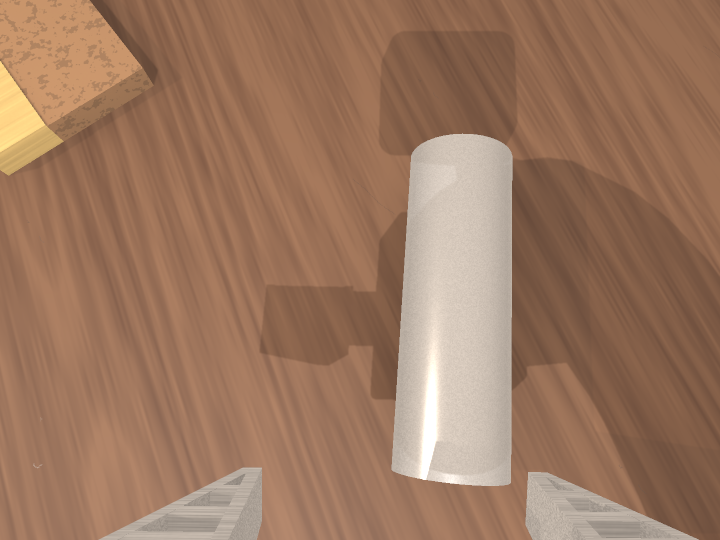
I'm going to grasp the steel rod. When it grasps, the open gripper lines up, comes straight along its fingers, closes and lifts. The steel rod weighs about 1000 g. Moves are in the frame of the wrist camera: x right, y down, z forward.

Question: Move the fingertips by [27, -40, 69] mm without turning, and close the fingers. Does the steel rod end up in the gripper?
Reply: Yes

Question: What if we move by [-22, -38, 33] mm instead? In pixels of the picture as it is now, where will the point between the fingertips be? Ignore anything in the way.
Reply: [312, 312]

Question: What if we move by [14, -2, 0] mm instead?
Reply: [457, 485]

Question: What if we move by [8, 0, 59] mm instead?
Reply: [404, 417]
